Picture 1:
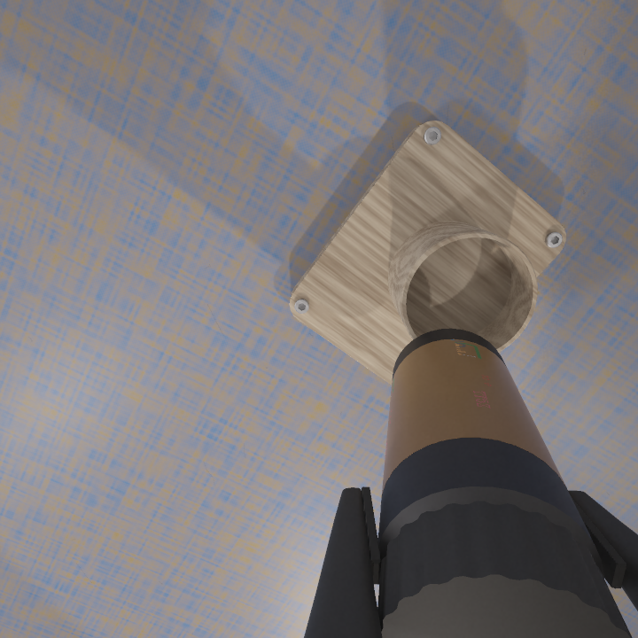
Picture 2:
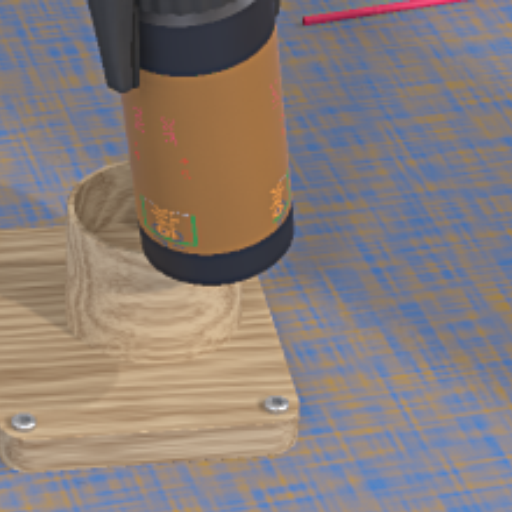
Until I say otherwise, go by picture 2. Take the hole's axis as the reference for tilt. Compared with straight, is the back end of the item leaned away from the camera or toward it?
Toward the camera

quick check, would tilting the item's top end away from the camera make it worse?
no

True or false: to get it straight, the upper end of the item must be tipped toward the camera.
False

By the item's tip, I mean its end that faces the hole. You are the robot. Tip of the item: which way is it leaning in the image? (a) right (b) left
a

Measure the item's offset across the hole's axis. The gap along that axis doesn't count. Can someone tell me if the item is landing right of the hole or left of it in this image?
It's landing right of it.

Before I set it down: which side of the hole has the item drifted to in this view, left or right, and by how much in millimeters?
Right, 14 millimeters

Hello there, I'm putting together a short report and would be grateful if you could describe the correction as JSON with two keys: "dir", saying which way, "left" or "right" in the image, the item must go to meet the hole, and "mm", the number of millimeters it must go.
{"dir": "left", "mm": 14}

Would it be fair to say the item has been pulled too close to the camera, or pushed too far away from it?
pulled

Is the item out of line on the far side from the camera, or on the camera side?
On the camera side, 19 mm.
